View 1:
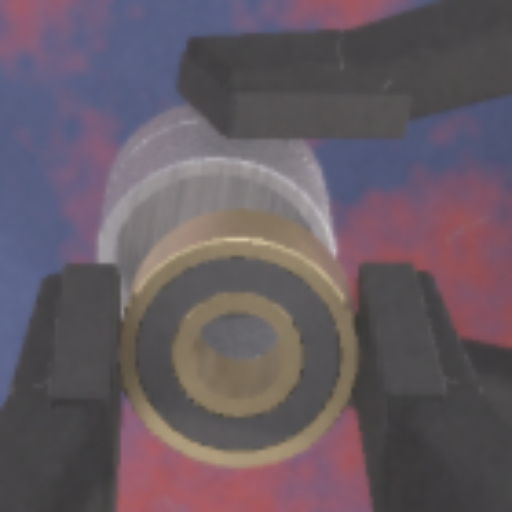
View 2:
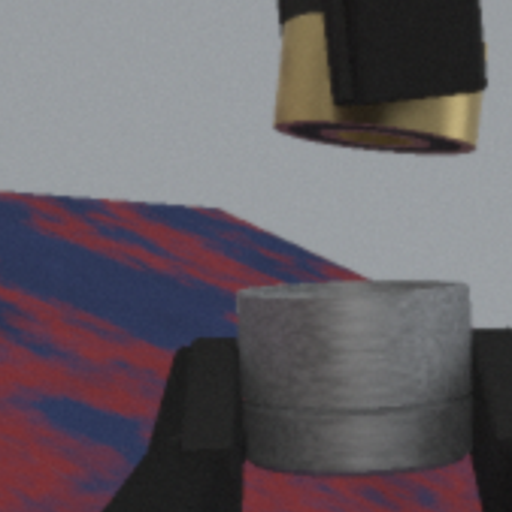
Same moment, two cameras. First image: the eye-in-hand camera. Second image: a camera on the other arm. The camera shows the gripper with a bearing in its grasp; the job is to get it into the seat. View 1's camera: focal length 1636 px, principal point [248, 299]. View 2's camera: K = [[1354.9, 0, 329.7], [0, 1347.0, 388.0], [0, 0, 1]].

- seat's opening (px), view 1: [216, 272]
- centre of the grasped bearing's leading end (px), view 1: [241, 319]
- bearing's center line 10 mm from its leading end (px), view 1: [238, 345]
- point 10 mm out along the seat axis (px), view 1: [216, 305]
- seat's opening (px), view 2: [352, 287]
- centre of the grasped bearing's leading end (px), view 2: [374, 138]
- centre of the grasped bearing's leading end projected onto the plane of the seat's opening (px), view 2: [378, 287]
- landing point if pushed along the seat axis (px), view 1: [239, 251]

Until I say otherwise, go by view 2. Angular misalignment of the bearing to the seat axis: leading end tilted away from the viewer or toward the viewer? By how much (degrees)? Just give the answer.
toward, 4°

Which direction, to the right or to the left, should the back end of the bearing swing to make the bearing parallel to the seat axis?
left

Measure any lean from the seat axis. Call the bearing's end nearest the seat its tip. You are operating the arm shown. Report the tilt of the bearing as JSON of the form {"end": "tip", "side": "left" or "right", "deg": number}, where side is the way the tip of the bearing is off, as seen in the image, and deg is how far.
{"end": "tip", "side": "left", "deg": 8}

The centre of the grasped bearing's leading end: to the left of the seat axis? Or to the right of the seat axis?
right

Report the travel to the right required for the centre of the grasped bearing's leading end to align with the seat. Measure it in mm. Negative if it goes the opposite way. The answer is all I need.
-3.6

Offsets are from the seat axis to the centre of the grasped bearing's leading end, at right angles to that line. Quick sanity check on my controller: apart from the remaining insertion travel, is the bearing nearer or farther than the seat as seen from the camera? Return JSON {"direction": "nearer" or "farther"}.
{"direction": "nearer"}

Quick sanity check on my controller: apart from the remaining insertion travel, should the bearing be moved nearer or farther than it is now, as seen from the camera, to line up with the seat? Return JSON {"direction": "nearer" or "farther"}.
{"direction": "farther"}
